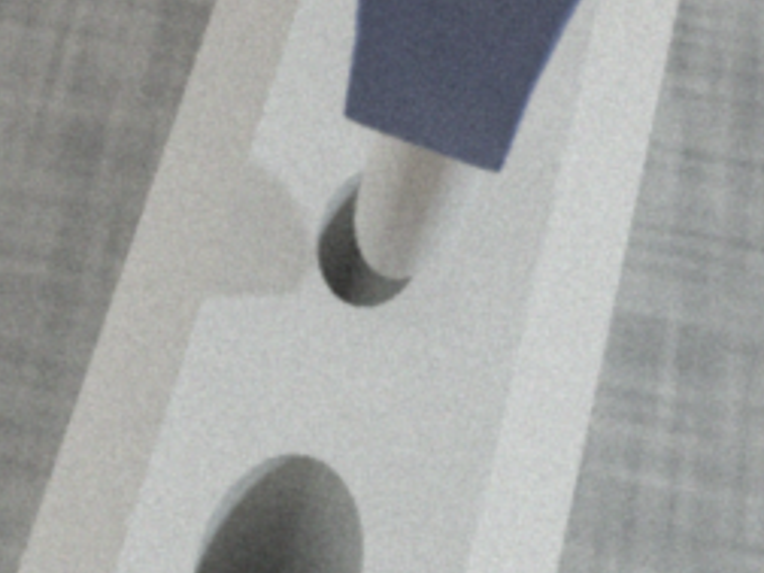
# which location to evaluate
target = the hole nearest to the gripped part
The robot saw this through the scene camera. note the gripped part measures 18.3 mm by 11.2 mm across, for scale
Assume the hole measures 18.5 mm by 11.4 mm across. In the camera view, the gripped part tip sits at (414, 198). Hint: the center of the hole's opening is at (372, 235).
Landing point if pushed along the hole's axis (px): (401, 243)
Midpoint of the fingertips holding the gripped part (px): (471, 22)
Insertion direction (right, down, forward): [-0.03, 0.59, 0.80]
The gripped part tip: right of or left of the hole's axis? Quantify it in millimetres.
3.1 mm right
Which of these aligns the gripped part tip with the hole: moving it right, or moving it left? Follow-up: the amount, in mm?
3.1 mm left
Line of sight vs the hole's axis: 34°
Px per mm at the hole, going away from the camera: 7.8
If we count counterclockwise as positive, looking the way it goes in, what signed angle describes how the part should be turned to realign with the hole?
5°
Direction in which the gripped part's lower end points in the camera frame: [0.08, 0.31, 0.95]
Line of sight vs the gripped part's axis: 16°
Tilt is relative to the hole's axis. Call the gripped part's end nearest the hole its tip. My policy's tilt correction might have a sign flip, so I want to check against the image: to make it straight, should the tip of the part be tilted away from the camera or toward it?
The tip should be tilted toward the camera.
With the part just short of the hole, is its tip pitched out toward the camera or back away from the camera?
Back away from the camera
